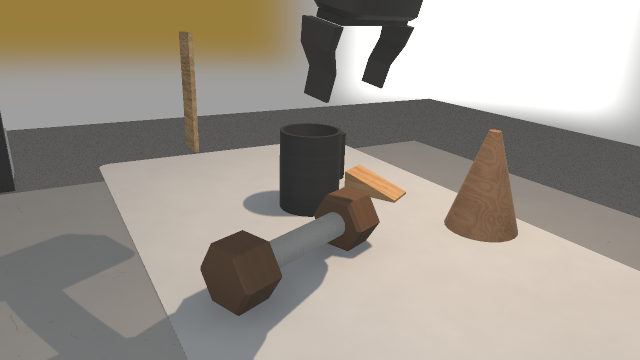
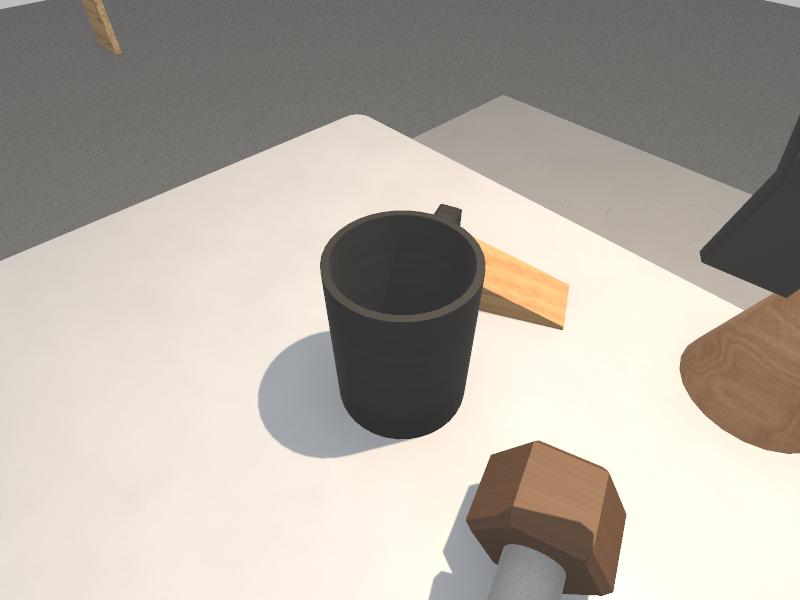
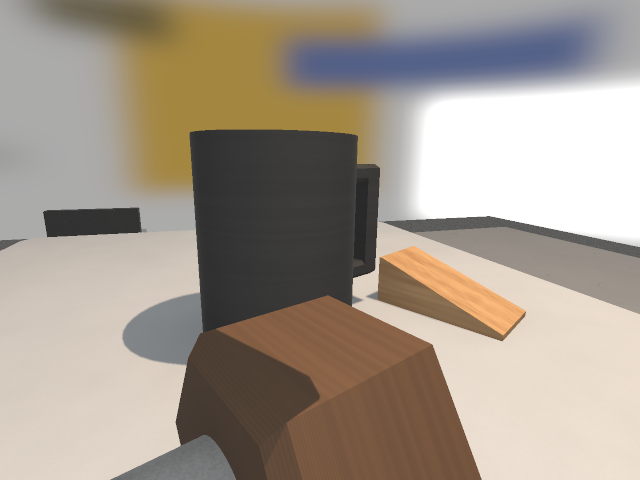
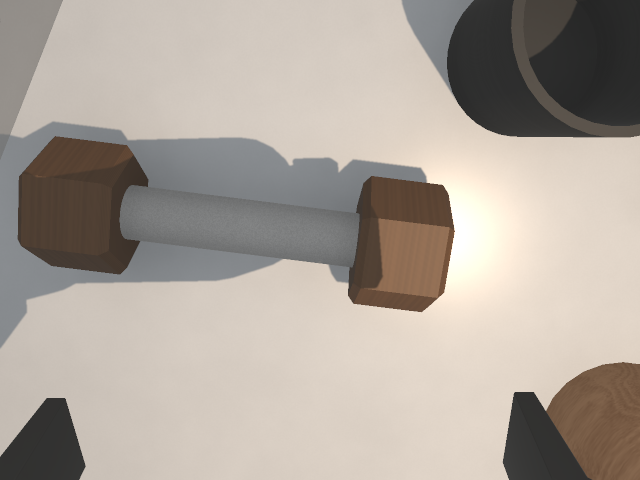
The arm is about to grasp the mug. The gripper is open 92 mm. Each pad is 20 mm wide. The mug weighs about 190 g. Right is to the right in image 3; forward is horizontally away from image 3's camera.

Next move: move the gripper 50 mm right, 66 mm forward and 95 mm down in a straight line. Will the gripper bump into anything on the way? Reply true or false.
false
